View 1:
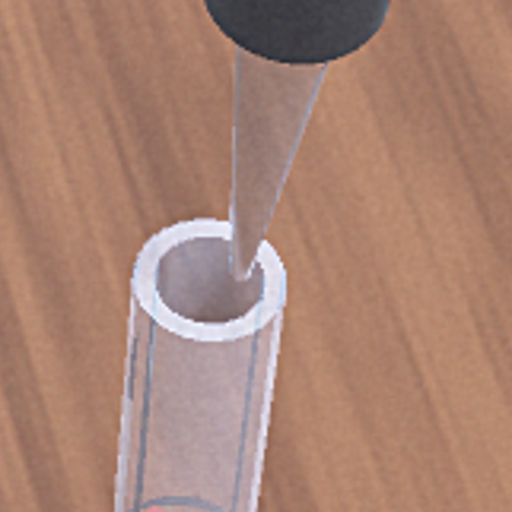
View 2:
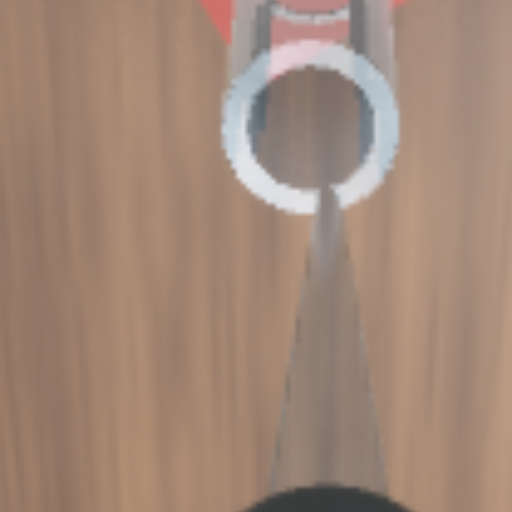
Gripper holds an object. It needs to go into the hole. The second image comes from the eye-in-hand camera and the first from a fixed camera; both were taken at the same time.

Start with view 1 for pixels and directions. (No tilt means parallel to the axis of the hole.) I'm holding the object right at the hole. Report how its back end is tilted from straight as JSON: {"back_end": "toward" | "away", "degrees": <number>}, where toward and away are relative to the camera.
{"back_end": "toward", "degrees": 6}

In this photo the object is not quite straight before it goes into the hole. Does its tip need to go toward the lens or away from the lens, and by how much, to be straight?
Toward the lens, 6°

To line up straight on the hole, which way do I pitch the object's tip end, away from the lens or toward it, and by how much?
Toward the lens, 6°

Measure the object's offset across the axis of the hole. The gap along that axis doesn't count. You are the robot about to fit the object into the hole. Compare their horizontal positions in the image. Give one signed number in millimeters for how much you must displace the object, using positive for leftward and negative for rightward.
+3 mm

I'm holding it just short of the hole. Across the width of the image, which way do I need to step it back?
To the left.

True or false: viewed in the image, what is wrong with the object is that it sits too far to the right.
True

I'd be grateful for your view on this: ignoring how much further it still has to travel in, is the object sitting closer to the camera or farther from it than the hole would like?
closer

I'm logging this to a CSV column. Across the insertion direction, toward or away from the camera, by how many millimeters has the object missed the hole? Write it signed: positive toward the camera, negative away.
3

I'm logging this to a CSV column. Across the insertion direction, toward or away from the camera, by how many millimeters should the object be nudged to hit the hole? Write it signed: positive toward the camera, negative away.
-3

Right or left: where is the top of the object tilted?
right

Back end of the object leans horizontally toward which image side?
Right
